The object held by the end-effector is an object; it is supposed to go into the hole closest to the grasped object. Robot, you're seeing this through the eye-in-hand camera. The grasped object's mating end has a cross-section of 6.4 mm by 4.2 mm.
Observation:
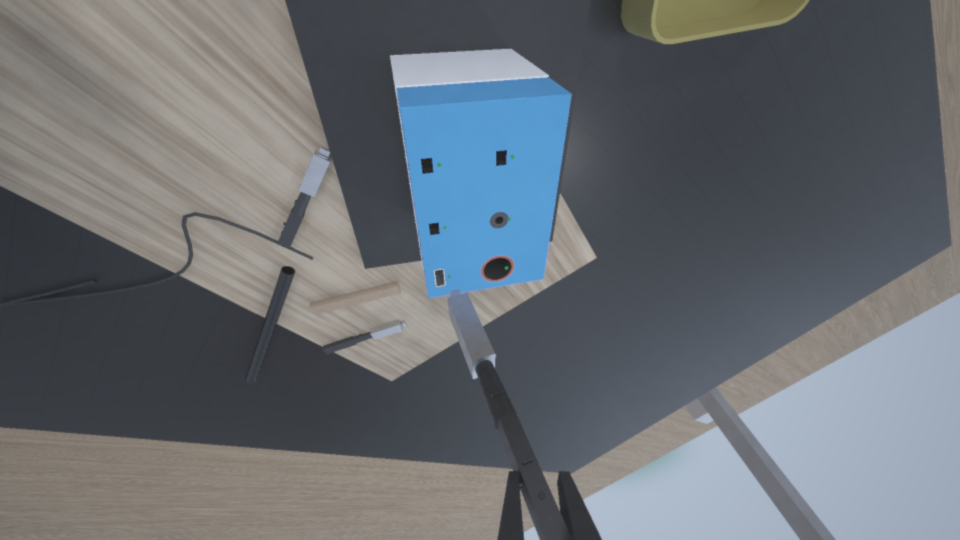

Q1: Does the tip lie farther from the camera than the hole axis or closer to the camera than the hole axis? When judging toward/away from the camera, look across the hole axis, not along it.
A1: closer
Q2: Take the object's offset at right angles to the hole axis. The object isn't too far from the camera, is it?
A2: No, it isn't.
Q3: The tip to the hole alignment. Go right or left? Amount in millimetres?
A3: left, 2 mm
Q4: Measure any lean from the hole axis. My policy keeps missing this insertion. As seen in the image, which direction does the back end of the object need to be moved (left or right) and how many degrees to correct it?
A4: Left, 7 degrees
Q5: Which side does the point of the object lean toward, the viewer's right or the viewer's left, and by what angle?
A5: The viewer's left, 7°
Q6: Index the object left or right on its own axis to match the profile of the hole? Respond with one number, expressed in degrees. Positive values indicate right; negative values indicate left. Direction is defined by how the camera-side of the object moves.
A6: 0
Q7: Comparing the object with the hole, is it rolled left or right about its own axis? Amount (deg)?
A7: 0°
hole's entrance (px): (434, 228)
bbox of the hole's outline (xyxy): [428, 222, 439, 235]
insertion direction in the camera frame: [-0.22, -0.65, 0.73]
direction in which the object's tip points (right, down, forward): [-0.33, -0.62, 0.72]
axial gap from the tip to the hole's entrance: 51 mm
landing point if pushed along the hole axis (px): (437, 224)
